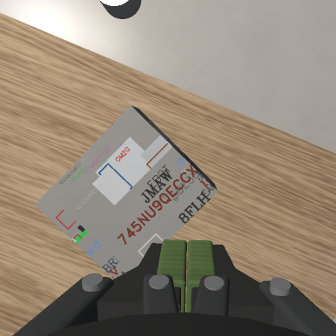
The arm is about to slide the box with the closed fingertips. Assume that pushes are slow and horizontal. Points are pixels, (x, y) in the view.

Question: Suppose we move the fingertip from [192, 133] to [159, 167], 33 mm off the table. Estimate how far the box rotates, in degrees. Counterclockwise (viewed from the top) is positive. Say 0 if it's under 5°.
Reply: 0
